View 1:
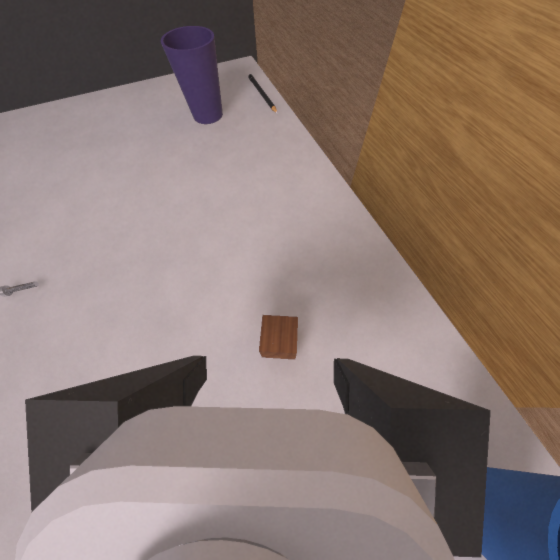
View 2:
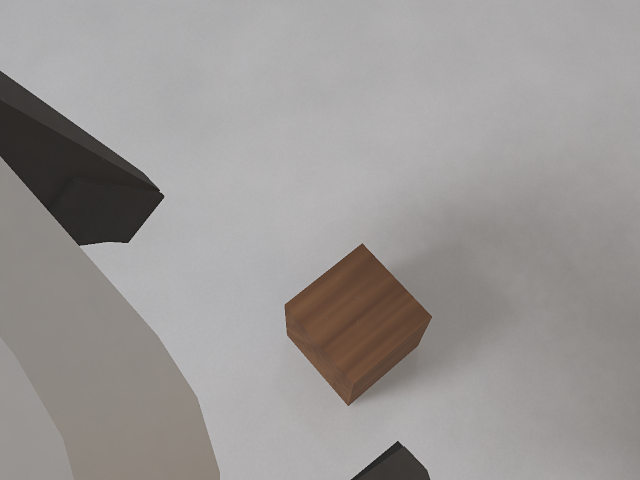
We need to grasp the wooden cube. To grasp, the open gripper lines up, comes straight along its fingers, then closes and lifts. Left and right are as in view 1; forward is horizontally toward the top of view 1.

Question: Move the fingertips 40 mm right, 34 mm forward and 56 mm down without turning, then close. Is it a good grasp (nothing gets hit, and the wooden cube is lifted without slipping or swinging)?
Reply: No.

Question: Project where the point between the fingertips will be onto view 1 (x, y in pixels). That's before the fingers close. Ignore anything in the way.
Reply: (318, 336)

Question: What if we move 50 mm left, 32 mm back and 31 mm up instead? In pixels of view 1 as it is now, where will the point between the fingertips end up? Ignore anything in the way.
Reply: (157, 432)

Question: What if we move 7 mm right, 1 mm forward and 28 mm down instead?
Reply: (281, 372)

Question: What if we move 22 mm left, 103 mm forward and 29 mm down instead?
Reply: (249, 255)

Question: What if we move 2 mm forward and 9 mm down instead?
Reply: (270, 367)
